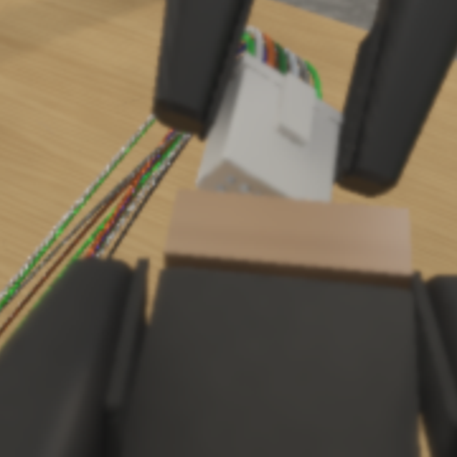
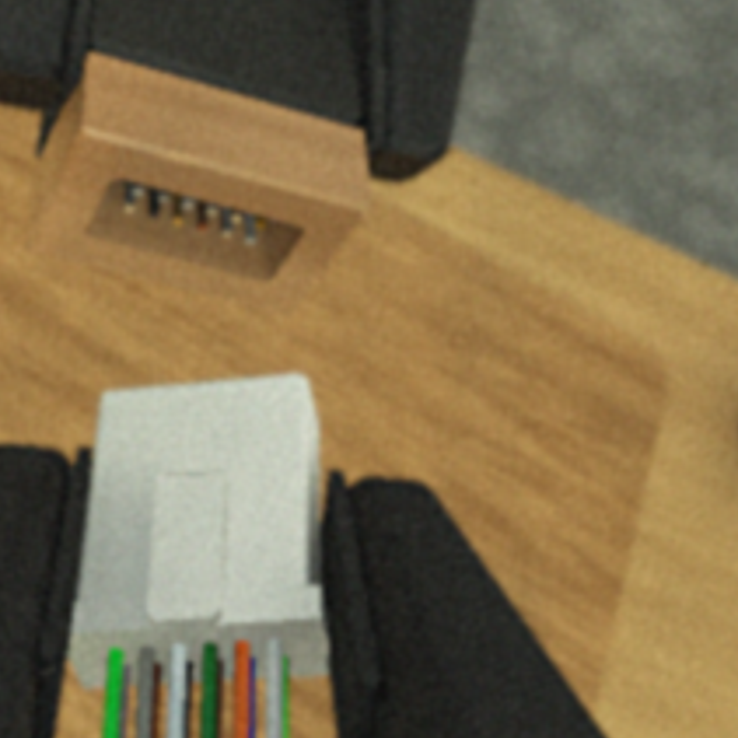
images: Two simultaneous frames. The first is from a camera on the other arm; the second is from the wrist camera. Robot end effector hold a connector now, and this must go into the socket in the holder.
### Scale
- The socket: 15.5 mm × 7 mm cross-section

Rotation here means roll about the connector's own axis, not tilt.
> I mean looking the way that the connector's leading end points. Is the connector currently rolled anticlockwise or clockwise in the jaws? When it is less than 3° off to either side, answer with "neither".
Anticlockwise

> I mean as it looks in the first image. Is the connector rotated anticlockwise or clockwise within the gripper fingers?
Clockwise

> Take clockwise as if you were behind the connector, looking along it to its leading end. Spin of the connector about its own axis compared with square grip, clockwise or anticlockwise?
Anticlockwise

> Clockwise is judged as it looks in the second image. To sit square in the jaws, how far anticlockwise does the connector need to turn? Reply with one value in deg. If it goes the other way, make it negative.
-17

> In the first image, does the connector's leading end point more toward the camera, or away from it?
Toward

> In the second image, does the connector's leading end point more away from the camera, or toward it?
Away
